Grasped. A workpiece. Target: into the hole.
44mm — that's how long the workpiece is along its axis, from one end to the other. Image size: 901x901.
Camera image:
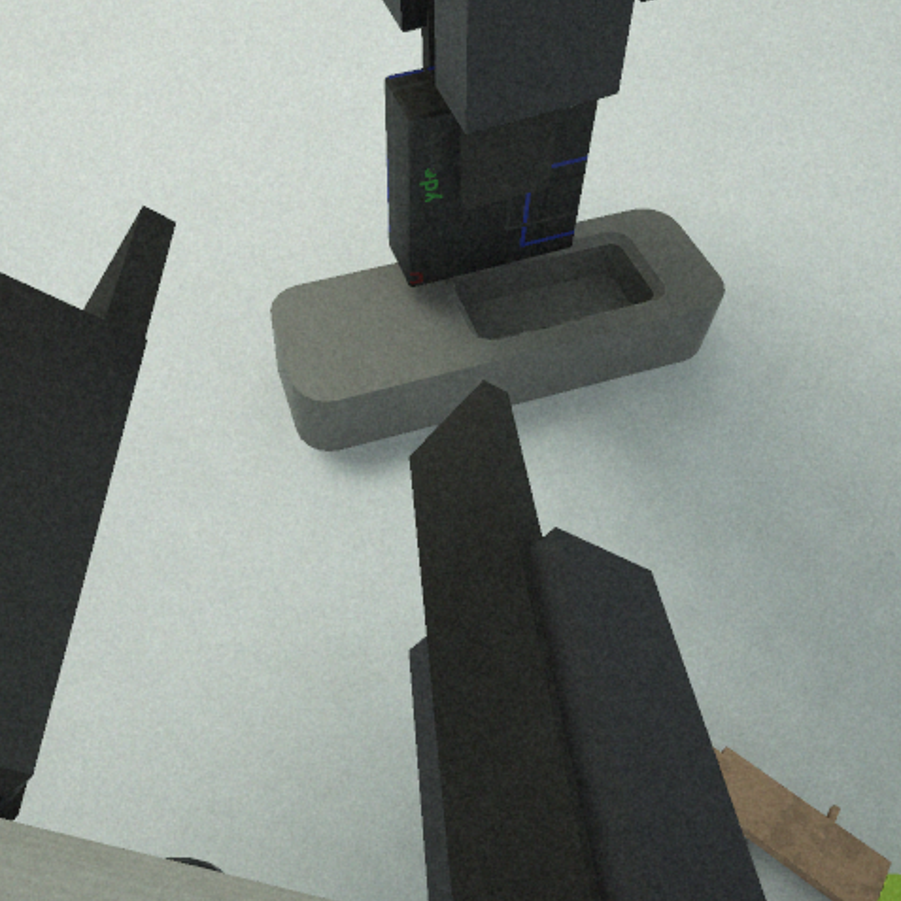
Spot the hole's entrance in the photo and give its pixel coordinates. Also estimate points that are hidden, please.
(554, 283)

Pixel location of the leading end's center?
(479, 246)

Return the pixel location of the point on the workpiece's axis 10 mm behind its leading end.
(481, 213)

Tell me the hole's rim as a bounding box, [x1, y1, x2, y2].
[450, 235, 660, 336]

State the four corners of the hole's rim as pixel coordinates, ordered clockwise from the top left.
(450, 274), (619, 235), (660, 292), (482, 336)

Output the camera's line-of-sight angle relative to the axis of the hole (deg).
45 degrees

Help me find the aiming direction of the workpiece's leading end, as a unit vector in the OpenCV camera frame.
[0.06, 0.67, 0.74]

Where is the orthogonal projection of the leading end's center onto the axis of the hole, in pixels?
(556, 273)

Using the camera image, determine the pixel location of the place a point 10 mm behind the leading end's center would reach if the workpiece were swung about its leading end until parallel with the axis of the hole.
(483, 213)

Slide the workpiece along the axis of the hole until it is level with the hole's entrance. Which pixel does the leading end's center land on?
(478, 256)

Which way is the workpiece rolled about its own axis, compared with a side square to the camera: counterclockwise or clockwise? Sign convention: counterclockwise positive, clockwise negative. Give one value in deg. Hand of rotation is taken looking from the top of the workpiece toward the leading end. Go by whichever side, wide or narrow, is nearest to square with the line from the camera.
+25

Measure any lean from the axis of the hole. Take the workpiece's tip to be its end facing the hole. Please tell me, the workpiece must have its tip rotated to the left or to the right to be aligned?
To the left.

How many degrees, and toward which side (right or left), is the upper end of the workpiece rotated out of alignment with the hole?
2° to the left

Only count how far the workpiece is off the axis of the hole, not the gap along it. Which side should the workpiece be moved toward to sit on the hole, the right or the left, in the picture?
right

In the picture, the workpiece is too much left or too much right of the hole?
Too much left

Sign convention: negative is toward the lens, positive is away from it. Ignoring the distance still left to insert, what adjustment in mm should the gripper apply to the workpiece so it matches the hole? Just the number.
-4.5

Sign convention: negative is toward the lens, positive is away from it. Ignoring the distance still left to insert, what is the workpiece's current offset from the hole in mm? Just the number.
4.5

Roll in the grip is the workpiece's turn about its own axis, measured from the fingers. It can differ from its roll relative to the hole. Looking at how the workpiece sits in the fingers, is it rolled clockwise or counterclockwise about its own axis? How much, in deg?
0 degrees
